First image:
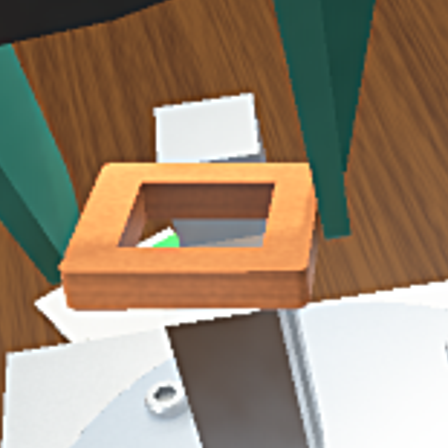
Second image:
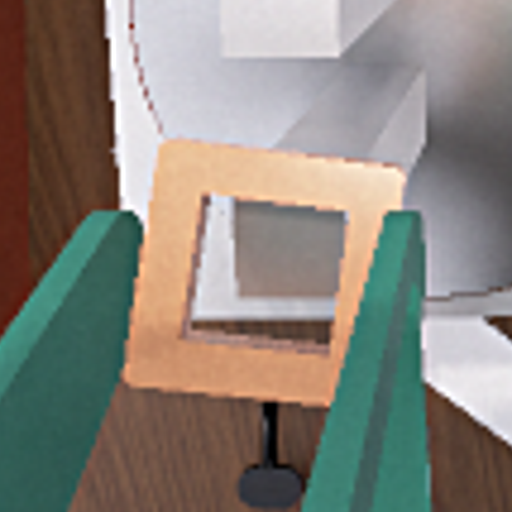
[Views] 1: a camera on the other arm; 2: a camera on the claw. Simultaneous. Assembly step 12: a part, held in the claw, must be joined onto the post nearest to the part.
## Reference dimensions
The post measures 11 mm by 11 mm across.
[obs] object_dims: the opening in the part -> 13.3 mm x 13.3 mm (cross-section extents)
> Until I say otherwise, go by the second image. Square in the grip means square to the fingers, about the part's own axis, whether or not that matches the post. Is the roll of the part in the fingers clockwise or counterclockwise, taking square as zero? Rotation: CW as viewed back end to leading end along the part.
Clockwise
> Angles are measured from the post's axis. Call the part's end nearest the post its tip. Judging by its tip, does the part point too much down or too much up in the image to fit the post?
down
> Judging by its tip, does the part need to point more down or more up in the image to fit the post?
up
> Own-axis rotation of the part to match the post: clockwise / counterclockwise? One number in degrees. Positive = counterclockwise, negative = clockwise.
9
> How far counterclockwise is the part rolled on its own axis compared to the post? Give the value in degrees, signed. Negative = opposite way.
-9
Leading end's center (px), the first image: (203, 252)
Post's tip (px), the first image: (217, 278)
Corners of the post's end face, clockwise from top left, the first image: (161, 251), (268, 233), (277, 307), (164, 326)
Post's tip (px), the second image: (290, 246)
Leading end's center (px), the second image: (273, 267)
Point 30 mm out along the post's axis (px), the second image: (187, 399)
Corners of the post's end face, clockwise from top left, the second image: (230, 192), (344, 192), (348, 298), (236, 299)
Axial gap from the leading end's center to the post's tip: 4.1 mm
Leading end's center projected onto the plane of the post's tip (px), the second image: (284, 250)
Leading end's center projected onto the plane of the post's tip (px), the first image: (212, 282)
